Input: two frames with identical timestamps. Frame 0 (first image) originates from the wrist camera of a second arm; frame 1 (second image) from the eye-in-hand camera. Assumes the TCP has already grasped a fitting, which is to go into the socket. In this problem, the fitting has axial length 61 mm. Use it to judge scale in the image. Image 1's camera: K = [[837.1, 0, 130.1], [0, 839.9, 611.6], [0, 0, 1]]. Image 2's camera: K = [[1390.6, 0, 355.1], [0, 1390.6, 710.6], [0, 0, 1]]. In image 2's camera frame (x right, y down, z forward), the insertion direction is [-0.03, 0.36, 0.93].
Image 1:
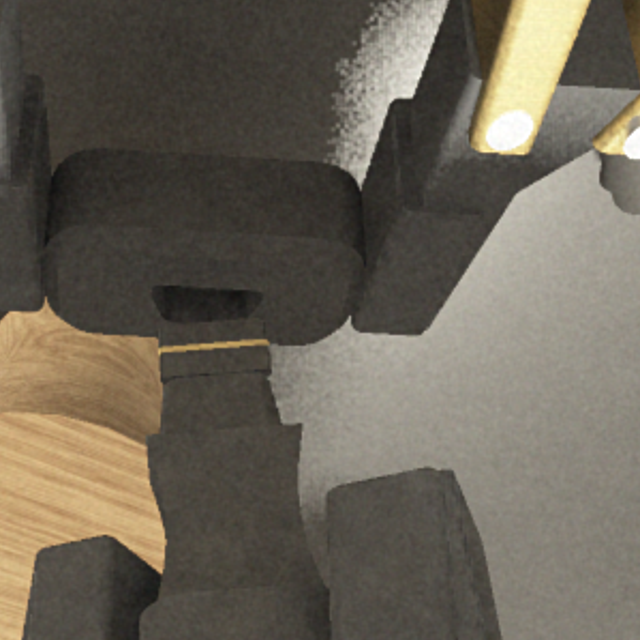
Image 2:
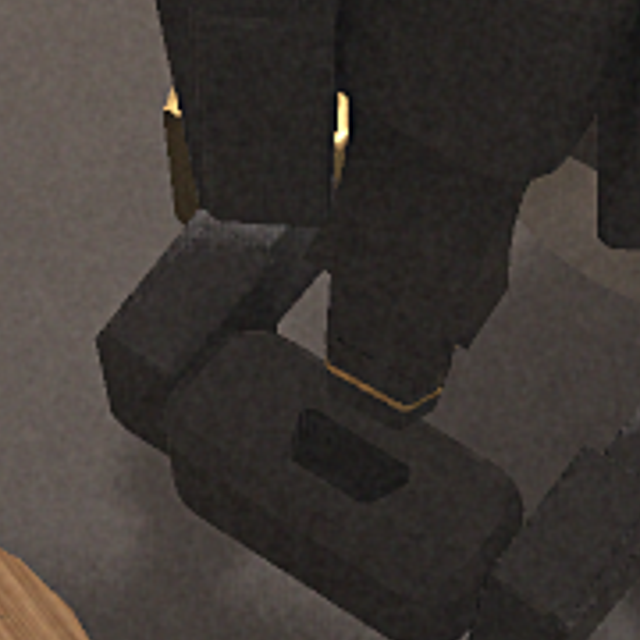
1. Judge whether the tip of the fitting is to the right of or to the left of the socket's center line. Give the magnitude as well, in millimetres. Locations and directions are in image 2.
Right, 2.6 mm
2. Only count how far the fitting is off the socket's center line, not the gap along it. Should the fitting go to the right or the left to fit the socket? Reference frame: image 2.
It should go to the left.
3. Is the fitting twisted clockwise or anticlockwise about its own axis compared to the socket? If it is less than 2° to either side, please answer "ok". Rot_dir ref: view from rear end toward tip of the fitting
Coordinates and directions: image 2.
Anticlockwise
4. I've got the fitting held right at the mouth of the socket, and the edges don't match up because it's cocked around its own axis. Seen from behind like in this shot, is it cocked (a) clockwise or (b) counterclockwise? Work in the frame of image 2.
b
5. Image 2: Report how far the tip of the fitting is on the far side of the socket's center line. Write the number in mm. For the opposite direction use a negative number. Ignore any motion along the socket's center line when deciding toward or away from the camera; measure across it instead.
+3.3
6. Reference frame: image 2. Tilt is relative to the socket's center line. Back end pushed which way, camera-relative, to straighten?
Toward the camera.
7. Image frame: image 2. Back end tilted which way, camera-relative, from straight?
Away from the camera.
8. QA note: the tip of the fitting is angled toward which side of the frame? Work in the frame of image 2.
Left
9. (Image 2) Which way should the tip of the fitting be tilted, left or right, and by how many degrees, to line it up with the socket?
Right, 8 degrees
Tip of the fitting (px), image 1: (210, 337)
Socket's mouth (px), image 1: (205, 306)
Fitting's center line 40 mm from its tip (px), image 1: (237, 593)
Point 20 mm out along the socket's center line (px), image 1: (202, 424)
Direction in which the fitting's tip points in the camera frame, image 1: [-0.03, -0.88, 0.47]
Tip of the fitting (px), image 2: (370, 395)
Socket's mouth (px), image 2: (344, 459)
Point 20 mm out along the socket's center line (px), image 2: (348, 359)
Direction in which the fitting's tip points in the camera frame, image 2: [-0.17, 0.41, 0.90]
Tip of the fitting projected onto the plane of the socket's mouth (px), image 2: (367, 437)
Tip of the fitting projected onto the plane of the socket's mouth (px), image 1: (211, 285)
